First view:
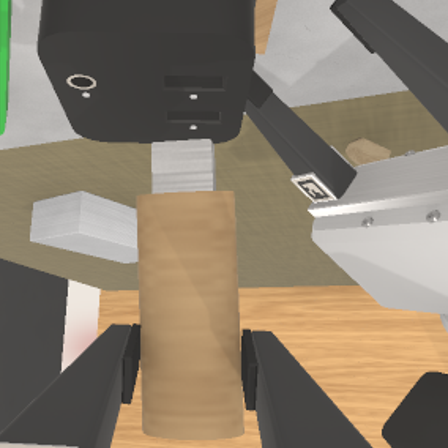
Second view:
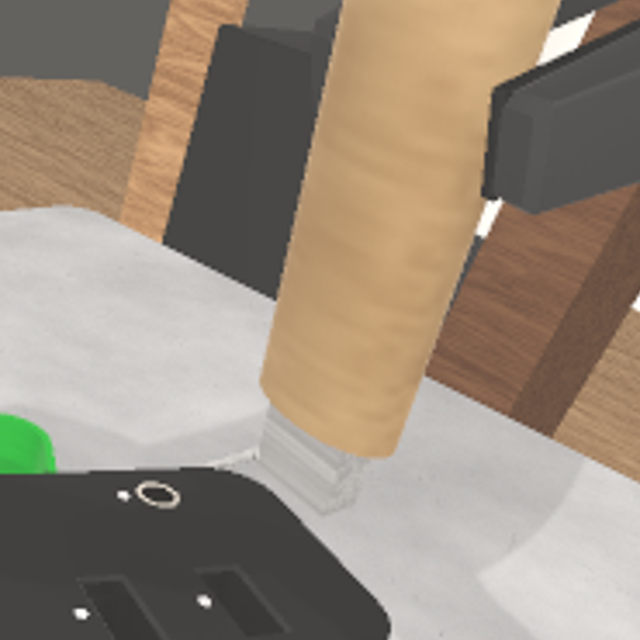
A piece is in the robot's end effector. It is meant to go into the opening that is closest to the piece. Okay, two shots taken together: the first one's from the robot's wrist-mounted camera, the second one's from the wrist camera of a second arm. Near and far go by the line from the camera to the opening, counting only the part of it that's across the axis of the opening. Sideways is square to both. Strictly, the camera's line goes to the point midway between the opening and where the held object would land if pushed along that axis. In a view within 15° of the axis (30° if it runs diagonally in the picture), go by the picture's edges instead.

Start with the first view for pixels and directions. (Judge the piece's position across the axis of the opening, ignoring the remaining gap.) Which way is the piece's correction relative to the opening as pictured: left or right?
Right
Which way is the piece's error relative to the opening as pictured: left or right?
Left
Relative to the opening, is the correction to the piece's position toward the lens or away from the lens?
Away from the lens
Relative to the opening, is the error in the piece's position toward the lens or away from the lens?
Toward the lens
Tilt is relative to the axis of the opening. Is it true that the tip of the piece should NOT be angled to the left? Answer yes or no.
yes
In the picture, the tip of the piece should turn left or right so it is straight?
right
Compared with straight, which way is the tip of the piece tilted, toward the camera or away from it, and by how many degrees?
Toward the camera, 12°
